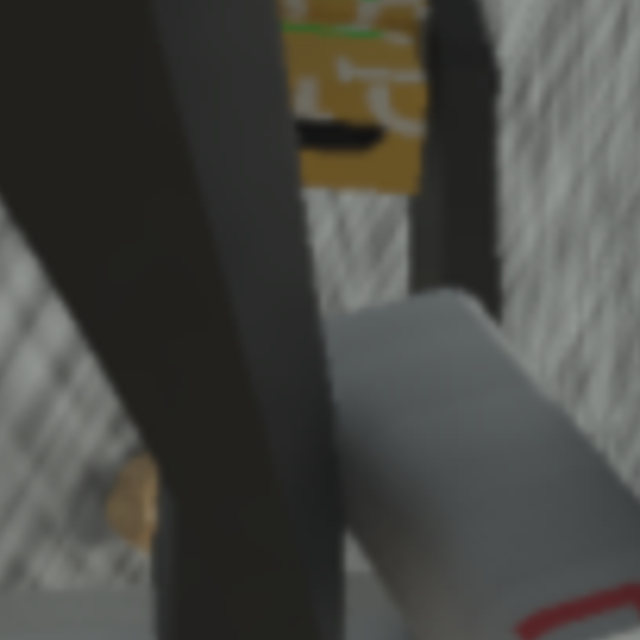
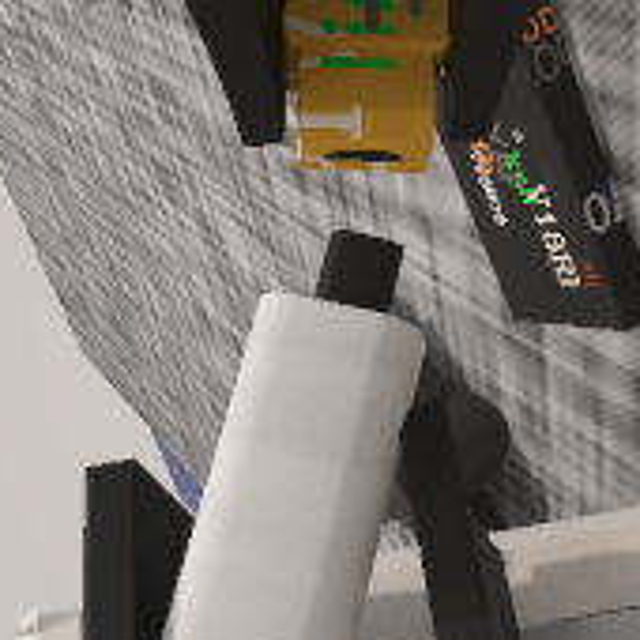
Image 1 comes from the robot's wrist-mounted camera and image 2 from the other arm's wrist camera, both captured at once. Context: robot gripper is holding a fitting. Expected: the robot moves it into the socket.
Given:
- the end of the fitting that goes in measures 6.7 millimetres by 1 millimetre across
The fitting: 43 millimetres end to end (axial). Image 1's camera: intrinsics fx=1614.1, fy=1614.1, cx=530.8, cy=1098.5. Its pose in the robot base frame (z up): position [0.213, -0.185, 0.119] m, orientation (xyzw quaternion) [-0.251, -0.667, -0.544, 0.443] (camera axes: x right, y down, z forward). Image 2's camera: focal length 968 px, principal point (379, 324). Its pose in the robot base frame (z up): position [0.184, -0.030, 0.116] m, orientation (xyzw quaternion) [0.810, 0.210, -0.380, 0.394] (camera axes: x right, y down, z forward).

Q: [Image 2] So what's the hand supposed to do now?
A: Tilt the fitting's rear end 15° right, pivoting on its tip. Roll it 9° clockwise, as seen from its rear end. Move the fitting 7.5 mm away from the camera. Then guide it straight in.
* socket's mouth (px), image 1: (329, 136)
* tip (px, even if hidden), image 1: (348, 328)
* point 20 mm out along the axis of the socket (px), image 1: (362, 284)
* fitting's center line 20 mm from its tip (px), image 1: (462, 486)
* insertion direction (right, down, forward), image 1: [-0.17, -0.80, 0.57]
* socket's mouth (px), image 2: (364, 155)
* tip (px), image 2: (368, 236)
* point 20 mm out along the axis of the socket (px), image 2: (367, 354)
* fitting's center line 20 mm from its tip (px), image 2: (309, 460)
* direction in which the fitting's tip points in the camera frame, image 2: [0.24, -0.93, 0.27]
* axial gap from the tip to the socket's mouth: 11.5 mm
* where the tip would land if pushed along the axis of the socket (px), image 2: (366, 118)
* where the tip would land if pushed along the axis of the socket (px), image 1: (331, 245)
